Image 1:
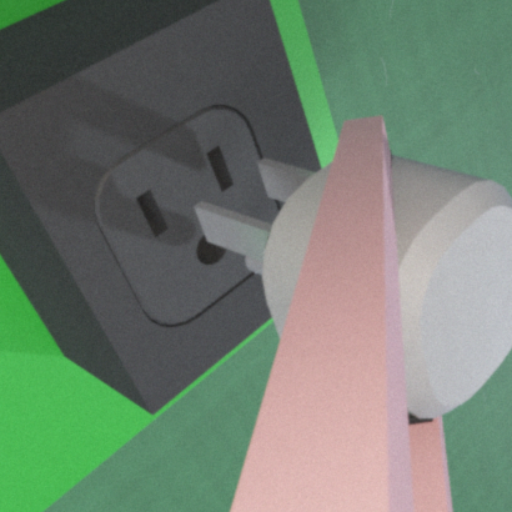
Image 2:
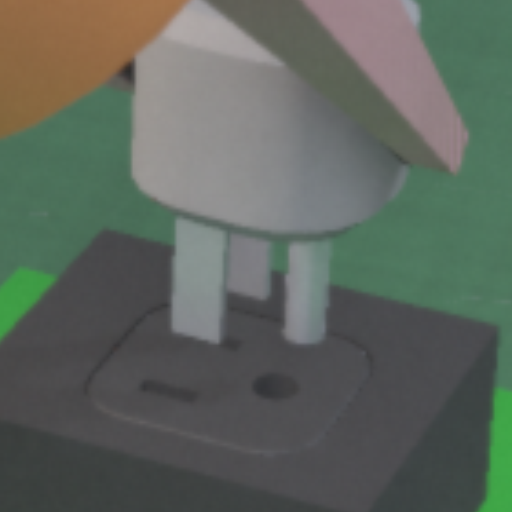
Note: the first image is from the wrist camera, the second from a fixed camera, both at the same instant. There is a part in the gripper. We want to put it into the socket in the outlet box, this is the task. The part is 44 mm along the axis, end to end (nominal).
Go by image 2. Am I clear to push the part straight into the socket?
No. Tilt the part's rear end 3.8 degrees closer to the camera, pivoting on its tip. Twist it 2.1 degrees counterclockwise, as seen from its rear end. Move the part 3.3 mm left and 2.5 mm closer to the camera. Then push it straight in.
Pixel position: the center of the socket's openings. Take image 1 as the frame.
[199, 218]
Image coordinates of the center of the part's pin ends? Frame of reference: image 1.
[244, 225]
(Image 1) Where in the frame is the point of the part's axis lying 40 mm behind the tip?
[455, 298]
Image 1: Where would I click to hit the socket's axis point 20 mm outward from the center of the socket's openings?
[286, 256]
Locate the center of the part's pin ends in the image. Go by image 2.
[259, 325]
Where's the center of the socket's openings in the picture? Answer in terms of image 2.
[230, 375]
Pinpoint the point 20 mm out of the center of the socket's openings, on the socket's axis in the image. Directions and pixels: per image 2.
[234, 231]
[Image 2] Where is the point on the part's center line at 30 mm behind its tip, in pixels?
[273, 98]
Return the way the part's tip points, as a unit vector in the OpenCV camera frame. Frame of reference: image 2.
[-0.05, 0.88, 0.48]
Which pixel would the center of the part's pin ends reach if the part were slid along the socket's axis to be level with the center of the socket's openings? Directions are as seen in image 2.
[258, 364]
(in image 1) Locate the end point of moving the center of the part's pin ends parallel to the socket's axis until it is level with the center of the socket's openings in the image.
[221, 216]
